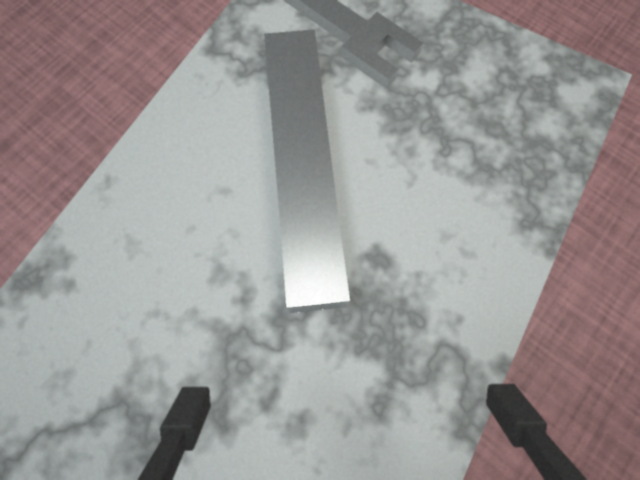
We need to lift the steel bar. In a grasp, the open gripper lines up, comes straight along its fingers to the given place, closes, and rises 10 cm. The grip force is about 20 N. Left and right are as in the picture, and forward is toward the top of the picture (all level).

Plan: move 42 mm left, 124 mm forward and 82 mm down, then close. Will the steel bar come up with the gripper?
Yes.

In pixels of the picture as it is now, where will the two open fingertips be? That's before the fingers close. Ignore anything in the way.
(187, 165) and (337, 164)
